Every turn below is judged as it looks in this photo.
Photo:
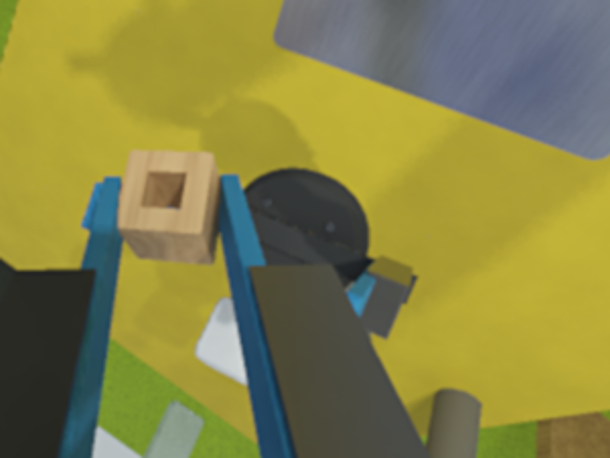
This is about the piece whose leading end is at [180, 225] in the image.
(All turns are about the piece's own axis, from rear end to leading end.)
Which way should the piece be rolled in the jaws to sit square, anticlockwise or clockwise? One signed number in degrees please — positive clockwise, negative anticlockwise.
-11
